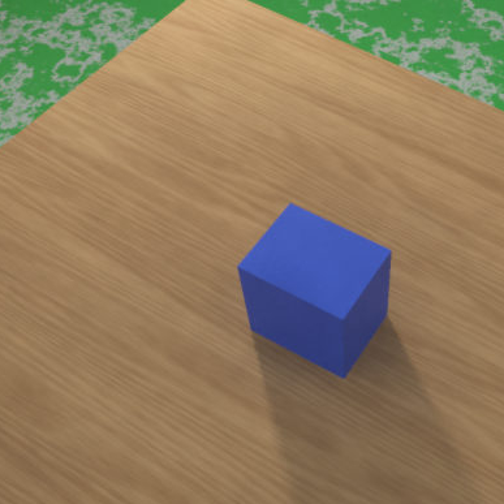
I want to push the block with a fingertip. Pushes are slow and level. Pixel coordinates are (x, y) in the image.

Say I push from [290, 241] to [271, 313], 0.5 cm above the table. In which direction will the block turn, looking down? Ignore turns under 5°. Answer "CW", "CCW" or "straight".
CCW
